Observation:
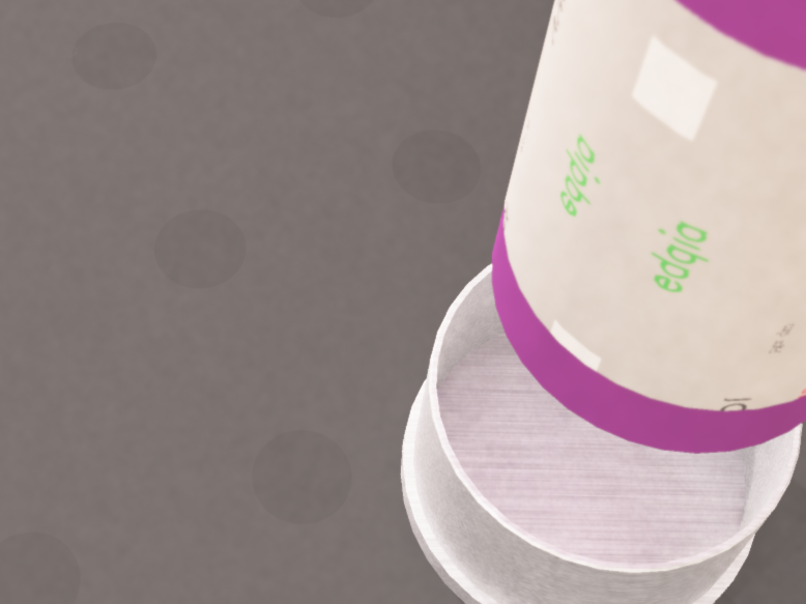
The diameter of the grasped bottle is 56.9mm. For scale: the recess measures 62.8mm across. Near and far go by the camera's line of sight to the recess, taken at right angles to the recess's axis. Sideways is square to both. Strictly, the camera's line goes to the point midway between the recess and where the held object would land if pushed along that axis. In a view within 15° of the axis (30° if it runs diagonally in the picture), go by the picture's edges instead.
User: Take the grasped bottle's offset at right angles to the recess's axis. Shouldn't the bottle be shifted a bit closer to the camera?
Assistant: Yes
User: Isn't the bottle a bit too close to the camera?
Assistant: No
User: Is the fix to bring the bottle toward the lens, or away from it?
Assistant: Toward the lens, 2.3 mm.
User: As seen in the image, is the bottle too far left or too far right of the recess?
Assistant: Too far right
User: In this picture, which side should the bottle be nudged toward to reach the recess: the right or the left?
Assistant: It should be nudged toward the left.
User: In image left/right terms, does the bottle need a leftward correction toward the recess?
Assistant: Yes
